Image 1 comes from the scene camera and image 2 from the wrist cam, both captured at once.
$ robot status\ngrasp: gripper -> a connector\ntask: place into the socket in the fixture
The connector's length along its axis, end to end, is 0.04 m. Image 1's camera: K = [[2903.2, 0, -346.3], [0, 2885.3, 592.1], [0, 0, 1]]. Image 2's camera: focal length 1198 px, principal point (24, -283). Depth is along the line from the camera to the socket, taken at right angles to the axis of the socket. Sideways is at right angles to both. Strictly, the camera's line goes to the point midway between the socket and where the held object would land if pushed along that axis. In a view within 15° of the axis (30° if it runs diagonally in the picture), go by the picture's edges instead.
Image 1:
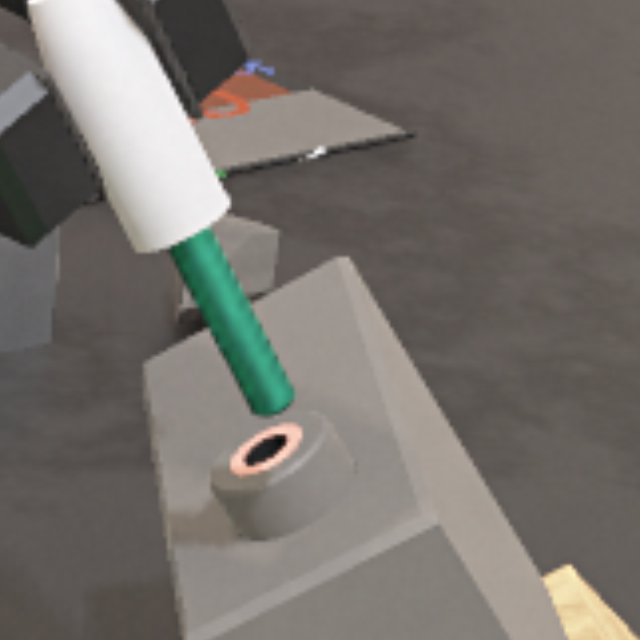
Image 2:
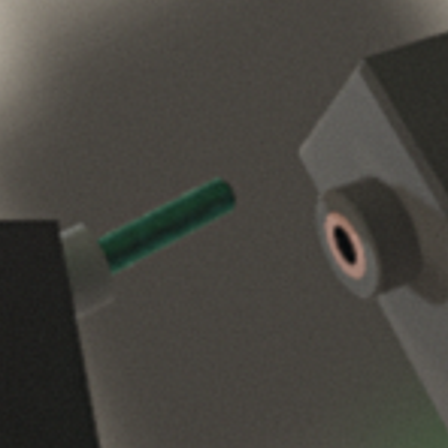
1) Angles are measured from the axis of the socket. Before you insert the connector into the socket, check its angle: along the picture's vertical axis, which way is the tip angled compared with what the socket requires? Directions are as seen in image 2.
Up

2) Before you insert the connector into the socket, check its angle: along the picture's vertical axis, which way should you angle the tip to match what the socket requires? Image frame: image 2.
Down

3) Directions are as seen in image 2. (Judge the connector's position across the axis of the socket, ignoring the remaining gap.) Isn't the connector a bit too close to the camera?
No

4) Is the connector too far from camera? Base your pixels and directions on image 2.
Yes

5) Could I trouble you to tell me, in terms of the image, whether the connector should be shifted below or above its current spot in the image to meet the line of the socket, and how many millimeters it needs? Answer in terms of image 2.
Below, 9.3 mm
